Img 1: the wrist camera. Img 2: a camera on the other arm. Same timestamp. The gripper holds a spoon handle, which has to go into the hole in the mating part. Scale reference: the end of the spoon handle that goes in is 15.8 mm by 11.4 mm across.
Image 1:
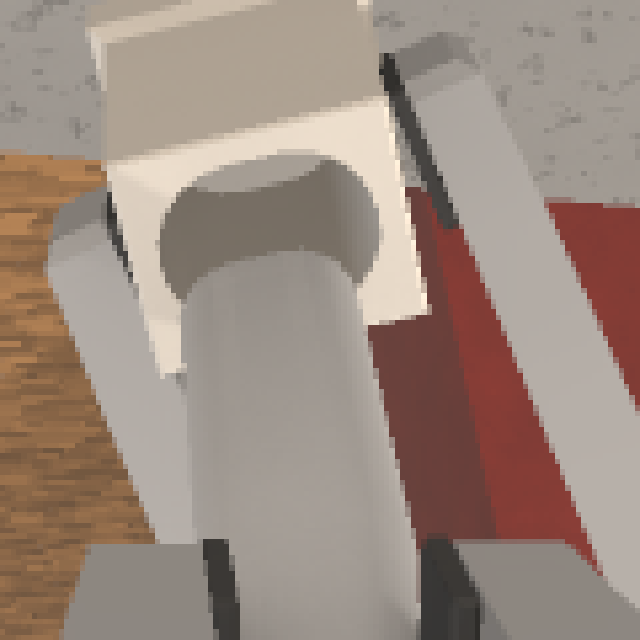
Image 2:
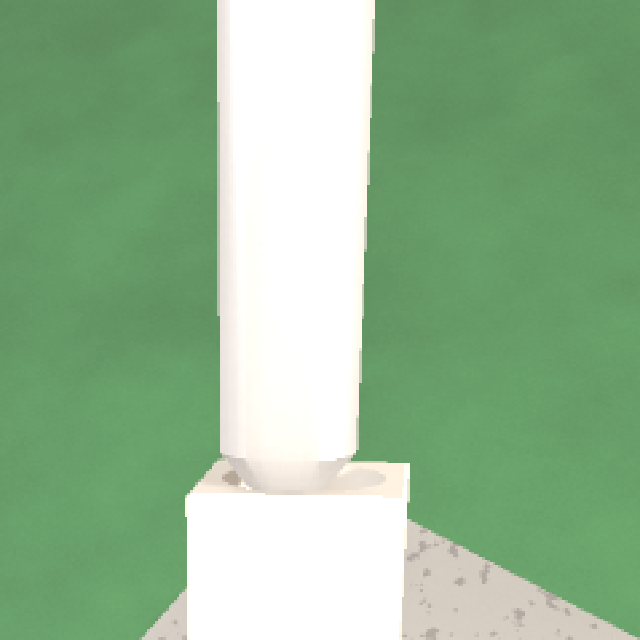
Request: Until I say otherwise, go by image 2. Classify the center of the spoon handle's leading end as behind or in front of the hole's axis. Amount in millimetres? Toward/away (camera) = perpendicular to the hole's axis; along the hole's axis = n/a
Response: 5.0 mm in front
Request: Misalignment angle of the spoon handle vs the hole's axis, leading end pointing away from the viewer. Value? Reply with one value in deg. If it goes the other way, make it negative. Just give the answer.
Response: 0
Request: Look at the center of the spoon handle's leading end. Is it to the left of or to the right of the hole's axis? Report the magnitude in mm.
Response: 1.9 mm left
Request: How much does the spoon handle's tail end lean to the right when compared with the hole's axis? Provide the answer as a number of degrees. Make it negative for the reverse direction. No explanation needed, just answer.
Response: 0
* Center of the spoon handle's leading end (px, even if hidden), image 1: (266, 299)
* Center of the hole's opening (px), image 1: (269, 241)
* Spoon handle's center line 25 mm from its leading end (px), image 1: (284, 418)
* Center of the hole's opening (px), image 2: (303, 477)
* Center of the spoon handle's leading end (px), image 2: (287, 484)
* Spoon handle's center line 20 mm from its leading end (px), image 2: (290, 302)
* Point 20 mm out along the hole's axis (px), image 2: (307, 300)
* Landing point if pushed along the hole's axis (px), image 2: (287, 486)
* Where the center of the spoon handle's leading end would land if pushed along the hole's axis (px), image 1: (266, 299)
